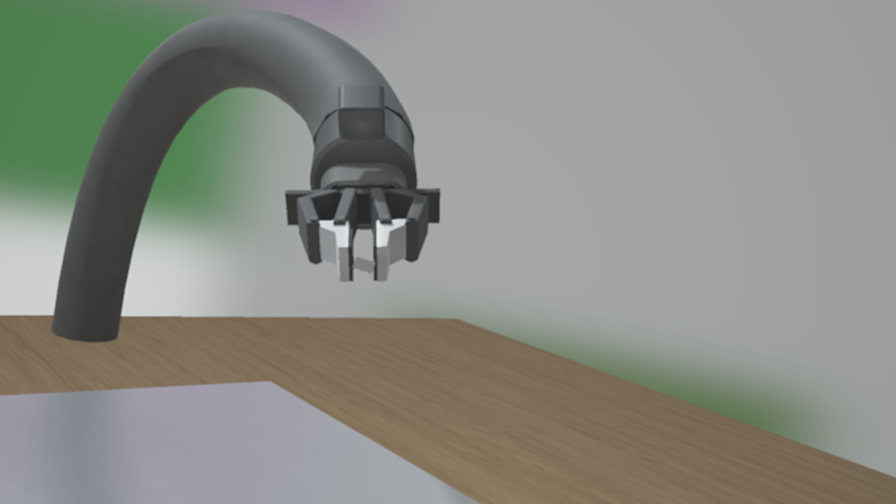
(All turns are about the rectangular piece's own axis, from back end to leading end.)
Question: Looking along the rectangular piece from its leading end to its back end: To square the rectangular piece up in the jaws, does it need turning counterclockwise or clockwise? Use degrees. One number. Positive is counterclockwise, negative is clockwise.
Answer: +19

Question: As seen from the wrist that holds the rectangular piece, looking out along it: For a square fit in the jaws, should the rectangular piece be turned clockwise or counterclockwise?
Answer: Clockwise

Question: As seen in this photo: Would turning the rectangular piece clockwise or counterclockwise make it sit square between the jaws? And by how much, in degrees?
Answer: Counterclockwise, 19°

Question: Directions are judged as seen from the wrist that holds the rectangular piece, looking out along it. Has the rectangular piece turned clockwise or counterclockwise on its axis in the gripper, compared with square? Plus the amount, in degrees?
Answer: Counterclockwise, 19°
